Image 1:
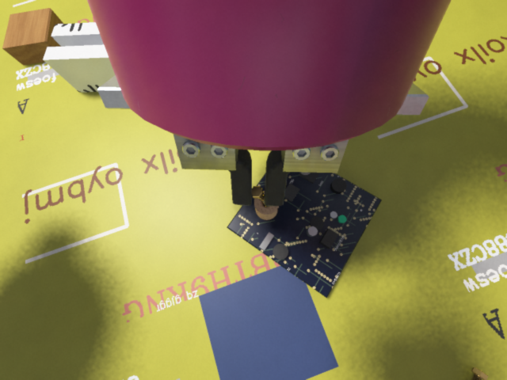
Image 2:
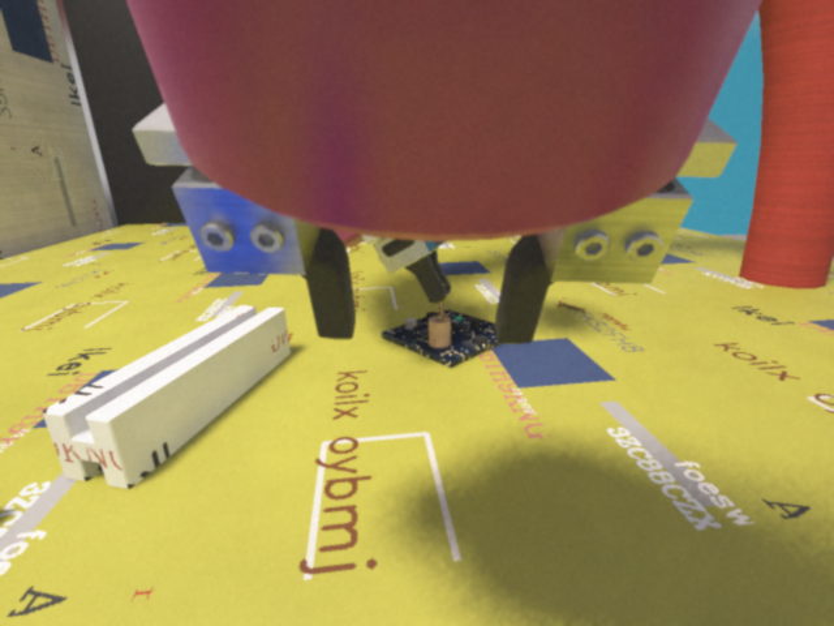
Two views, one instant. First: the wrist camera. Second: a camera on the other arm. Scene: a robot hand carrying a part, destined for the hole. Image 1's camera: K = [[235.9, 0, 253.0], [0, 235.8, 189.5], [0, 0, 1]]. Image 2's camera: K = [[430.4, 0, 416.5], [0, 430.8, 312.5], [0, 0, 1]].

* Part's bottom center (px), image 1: (268, 204)
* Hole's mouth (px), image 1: (266, 202)
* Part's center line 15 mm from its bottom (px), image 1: (260, 195)
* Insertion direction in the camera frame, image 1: [0.06, 0.29, 0.95]
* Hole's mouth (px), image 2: (439, 319)
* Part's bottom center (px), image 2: (441, 318)
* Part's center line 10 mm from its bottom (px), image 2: (440, 303)
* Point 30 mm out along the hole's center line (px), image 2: (439, 267)
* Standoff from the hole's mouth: 0.4 mm
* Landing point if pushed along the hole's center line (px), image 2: (441, 319)
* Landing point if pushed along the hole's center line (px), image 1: (268, 204)
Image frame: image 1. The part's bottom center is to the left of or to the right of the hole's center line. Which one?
Right
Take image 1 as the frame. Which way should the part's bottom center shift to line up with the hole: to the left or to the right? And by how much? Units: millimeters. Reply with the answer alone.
0.9 mm left
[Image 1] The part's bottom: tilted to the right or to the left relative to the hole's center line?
Right
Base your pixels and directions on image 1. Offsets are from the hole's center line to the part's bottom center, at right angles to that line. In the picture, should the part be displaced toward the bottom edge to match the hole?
No
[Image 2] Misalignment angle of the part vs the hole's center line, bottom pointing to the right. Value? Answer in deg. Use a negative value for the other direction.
+3
